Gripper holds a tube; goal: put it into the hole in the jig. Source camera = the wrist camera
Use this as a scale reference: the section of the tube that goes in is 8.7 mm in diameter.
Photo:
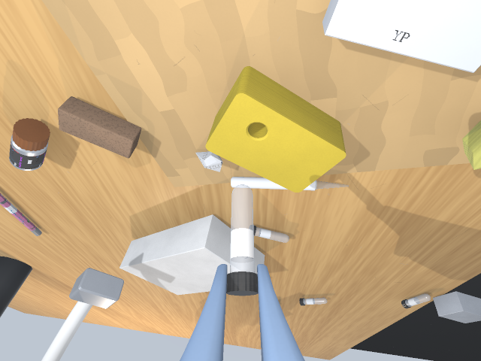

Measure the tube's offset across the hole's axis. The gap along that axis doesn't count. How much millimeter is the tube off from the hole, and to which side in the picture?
3 mm to the left
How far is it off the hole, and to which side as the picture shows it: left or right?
3 mm to the left
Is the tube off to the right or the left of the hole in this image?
The left
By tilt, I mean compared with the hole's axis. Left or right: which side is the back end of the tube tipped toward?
Right
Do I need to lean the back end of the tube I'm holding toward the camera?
Yes.
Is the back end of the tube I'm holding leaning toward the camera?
No.
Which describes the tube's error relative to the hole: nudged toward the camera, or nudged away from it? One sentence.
It's nudged toward the camera.
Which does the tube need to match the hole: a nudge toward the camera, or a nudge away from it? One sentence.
It needs a nudge away from the camera.
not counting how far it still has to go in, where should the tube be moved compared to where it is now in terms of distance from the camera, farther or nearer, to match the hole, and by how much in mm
farther, 3 mm
